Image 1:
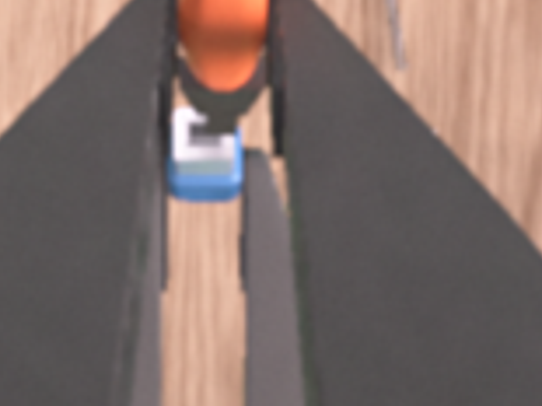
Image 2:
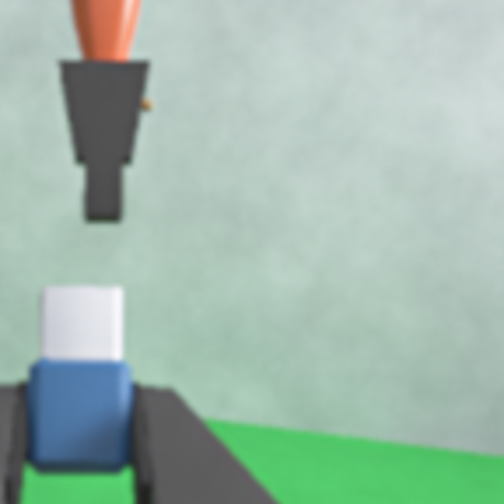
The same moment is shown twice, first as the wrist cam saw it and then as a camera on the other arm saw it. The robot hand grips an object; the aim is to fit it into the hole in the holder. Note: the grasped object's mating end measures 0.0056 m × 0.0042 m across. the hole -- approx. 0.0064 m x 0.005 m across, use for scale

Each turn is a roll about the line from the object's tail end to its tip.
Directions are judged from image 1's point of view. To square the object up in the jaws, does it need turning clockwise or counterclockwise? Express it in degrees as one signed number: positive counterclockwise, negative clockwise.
0
